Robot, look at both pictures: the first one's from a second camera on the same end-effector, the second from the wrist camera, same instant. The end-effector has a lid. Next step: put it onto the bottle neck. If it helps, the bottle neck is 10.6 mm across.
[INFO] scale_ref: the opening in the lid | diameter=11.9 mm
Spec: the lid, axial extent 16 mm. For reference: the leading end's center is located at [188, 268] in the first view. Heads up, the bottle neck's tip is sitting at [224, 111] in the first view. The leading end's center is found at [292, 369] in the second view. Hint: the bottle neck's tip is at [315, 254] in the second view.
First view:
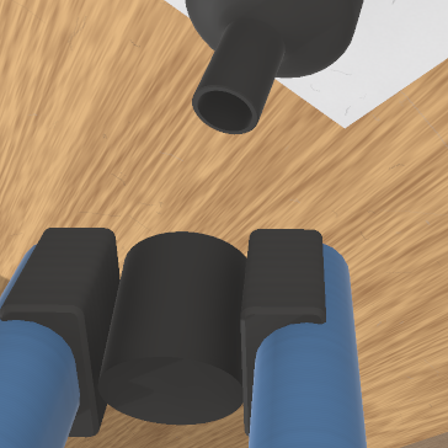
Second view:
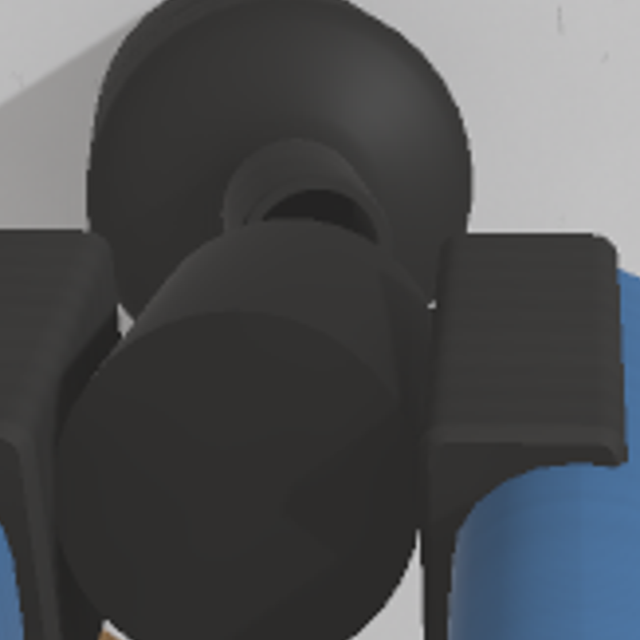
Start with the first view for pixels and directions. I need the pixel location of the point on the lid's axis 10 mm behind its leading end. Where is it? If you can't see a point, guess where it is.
[178, 343]

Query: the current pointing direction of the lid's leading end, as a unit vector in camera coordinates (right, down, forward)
[0.02, -0.67, 0.75]

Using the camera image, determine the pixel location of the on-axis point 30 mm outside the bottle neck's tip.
[149, 286]

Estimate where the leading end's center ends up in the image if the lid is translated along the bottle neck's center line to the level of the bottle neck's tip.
[249, 115]

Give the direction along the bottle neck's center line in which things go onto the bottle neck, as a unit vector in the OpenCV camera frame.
[0.25, -0.69, 0.68]

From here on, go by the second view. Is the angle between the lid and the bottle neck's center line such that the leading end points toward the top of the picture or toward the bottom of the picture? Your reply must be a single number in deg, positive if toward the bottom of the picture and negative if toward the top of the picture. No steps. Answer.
-3

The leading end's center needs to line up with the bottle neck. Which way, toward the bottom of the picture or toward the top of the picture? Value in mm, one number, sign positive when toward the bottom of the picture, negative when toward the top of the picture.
0

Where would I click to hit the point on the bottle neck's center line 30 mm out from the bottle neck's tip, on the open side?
[376, 382]

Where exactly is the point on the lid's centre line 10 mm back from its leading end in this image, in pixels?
[259, 443]

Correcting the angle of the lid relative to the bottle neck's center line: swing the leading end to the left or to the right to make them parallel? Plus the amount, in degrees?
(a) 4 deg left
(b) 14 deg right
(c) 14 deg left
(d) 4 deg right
c

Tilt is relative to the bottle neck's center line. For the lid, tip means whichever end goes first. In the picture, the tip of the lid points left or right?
right

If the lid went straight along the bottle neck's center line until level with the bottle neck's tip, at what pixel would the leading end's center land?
[256, 258]

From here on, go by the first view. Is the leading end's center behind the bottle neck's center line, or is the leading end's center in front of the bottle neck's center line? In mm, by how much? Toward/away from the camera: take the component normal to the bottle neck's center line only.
1 mm in front
